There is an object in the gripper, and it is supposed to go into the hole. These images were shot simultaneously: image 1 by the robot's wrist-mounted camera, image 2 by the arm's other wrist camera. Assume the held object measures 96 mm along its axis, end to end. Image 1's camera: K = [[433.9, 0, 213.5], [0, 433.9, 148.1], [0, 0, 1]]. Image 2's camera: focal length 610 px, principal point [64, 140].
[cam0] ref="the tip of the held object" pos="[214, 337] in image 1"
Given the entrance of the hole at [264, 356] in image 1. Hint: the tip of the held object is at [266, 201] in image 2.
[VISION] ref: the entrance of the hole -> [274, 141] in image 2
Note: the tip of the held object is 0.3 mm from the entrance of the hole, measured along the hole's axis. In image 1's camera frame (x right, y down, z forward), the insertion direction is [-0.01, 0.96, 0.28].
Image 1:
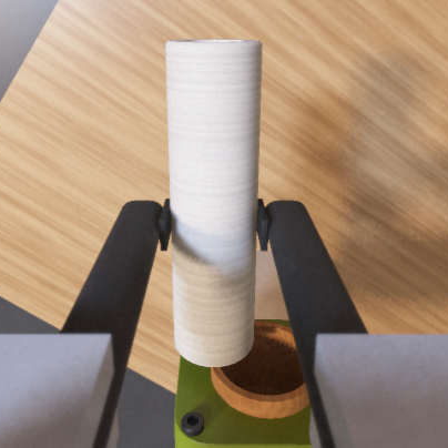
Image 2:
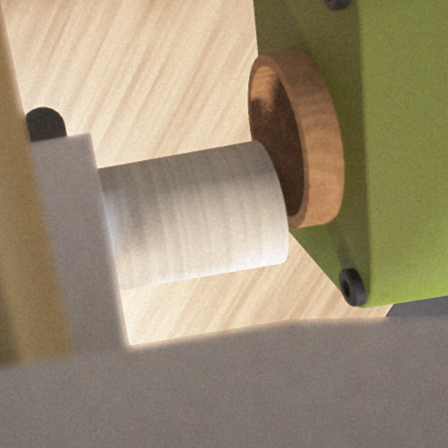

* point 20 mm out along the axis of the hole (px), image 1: [267, 302]
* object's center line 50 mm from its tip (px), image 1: [214, 198]
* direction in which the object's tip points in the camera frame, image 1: [0.00, 0.96, 0.28]
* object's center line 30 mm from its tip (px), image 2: [128, 225]
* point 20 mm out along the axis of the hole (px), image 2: [172, 158]
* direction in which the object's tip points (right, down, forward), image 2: [0.98, -0.18, -0.05]
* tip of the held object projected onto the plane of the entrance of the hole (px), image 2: [267, 201]
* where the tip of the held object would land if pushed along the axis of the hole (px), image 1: [214, 337]
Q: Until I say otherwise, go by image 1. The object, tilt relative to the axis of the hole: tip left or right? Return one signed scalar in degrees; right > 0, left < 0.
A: 1
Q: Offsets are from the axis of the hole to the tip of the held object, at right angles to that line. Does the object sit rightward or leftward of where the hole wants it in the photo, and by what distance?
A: Leftward, 16.6 mm
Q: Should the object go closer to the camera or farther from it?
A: Closer
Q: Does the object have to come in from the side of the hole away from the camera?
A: Yes
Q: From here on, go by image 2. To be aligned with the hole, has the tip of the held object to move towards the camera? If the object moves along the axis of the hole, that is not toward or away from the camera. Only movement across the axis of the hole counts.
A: yes
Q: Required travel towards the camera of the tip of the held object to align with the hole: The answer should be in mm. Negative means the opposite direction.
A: 13.8
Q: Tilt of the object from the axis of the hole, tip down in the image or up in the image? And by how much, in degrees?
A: 0°
